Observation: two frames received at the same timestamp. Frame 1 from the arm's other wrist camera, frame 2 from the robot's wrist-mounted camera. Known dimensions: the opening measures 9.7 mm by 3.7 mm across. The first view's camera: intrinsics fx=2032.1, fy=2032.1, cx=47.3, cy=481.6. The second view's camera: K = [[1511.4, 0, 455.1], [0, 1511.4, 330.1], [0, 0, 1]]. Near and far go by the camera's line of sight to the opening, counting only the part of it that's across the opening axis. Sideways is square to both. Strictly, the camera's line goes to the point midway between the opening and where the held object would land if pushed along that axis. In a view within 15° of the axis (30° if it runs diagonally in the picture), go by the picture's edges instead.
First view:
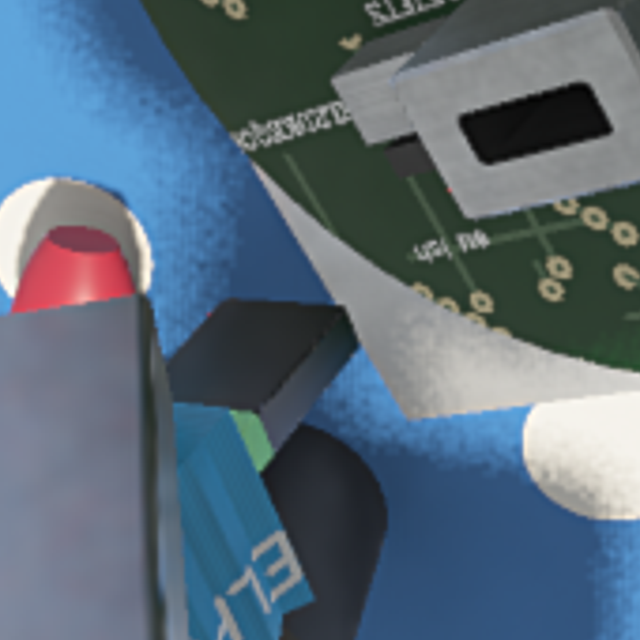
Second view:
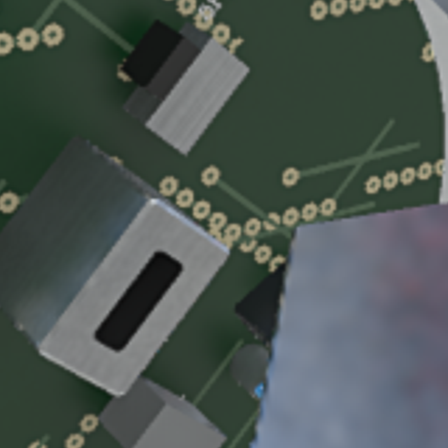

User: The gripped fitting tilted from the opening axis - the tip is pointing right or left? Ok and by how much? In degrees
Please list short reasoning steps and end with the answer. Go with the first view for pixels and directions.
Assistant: Tip at [292, 320]
10 mm back along its center line: [196, 432]
If it were straight, that would be at [193, 428]
The difference has a component of 4.6 px right
At about 18.38 px/mm, that's 4.6 / 18.38 = 0.3 mm
Its tail end leans asin(0.3 / 10) = 2° that way, so its tip points left
Answer: left, 2°

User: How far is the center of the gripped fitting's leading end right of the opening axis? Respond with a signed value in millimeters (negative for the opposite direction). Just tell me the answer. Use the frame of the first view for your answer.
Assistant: -2.7

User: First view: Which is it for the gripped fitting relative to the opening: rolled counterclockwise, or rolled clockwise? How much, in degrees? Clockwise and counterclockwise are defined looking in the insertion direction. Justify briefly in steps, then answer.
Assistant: Across its tip, its midline runs from [283, 301] to [300, 340]
Matched to the opening, that would run from [279, 301] to [304, 340]
So it's rolled about 14° clockwise
Answer: clockwise, 14°

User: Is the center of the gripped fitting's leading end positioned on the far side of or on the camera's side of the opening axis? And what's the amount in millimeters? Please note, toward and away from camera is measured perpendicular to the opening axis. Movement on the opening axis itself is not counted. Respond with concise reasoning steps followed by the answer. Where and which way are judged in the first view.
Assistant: The first view: tip at [292, 320], opening at [532, 124]
The second view: tip at [281, 282], opening at [138, 301]
Let g be the gap along the axis, d the offset away from the first view's camera, and s the offset to the right in the first view
s ≈ -2.7 mm
In the first view it looks 16.7 mm out along the axis: 0.69 g + 0.72 d + 0.01 s = 16.7
In the second view it looks 7.0 mm out along the axis: 0.61 g - 0.45 d - 0.65 s = 7.0
Solving: g = 15.1 mm, d = 8.8 mm
Answer: far side, 8.8 mm
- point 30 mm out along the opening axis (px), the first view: [243, 452]
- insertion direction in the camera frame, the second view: [-0.60, -0.43, 0.68]
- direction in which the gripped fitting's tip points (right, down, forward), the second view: [-0.58, -0.42, 0.70]
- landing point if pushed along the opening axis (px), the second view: [191, 210]
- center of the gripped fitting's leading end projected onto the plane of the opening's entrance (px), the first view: [424, 175]

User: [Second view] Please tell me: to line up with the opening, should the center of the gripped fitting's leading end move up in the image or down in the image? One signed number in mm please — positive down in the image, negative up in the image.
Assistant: 8.9

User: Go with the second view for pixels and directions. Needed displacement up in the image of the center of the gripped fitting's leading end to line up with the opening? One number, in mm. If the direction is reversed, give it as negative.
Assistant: -8.9
